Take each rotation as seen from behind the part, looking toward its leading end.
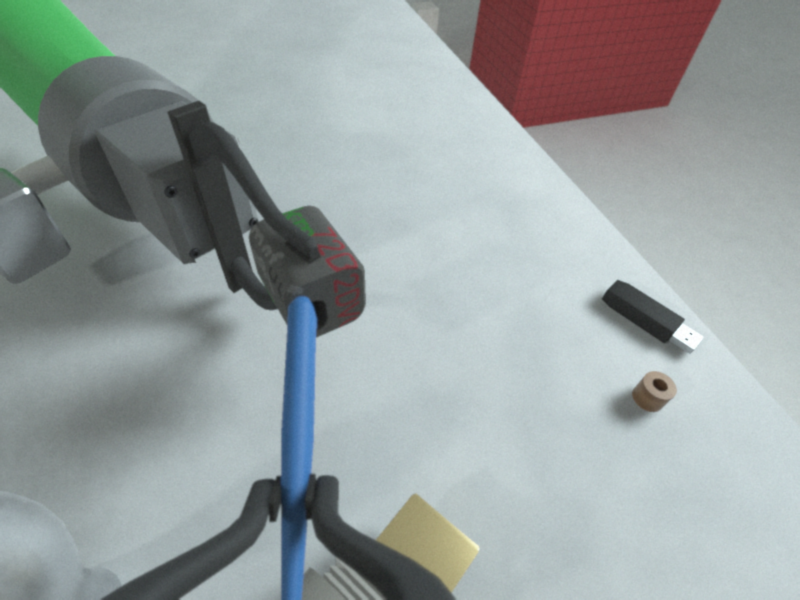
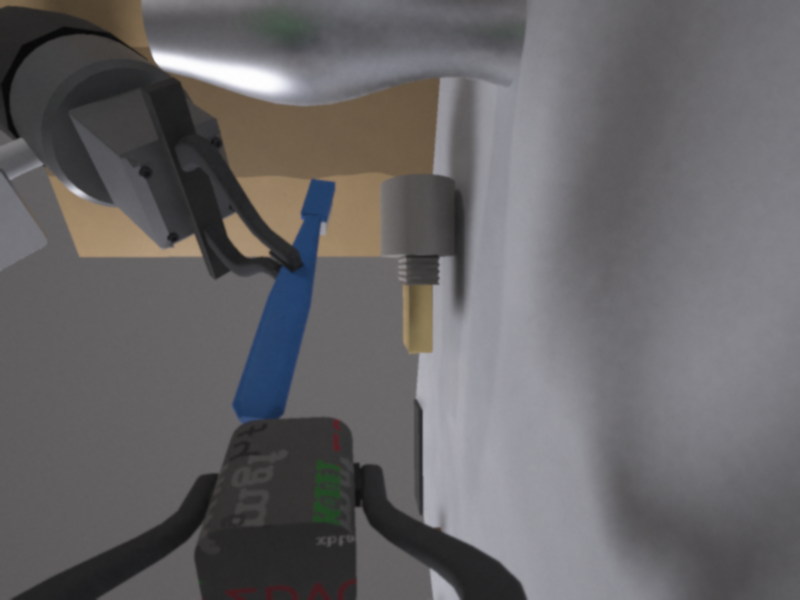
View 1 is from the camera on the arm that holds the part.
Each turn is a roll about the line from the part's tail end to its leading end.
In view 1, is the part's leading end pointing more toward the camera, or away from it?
away
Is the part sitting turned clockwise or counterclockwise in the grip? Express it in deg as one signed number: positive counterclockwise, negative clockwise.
4.1
